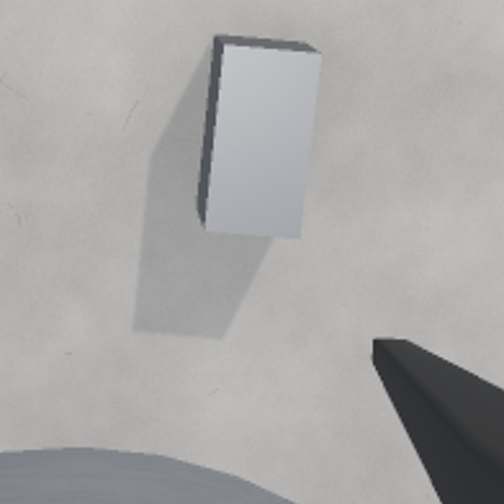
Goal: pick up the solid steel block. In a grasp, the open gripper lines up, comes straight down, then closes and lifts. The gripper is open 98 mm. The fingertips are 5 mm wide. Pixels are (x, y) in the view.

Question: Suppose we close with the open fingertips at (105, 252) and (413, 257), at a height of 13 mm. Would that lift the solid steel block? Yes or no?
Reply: No
